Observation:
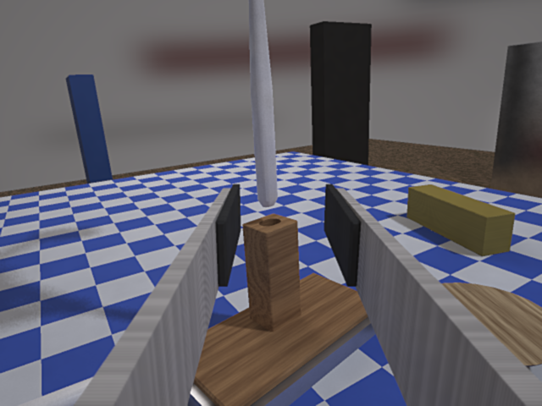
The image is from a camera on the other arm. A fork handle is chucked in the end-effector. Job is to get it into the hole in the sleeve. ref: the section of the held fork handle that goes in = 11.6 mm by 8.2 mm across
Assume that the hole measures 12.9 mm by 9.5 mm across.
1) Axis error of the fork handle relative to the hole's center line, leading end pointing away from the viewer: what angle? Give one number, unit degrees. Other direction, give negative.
0.6
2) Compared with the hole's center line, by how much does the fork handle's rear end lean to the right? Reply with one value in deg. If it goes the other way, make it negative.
0.1
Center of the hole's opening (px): (270,222)
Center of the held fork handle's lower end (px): (268,205)
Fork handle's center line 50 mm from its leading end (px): (262,109)
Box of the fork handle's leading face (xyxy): [262, 203, 274, 207]
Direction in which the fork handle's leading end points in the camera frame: [0.05, 0.95, 0.30]
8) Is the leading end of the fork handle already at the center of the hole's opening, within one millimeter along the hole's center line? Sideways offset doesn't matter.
No
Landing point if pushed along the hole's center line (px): (269,222)
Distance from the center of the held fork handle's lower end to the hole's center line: 0.6 mm
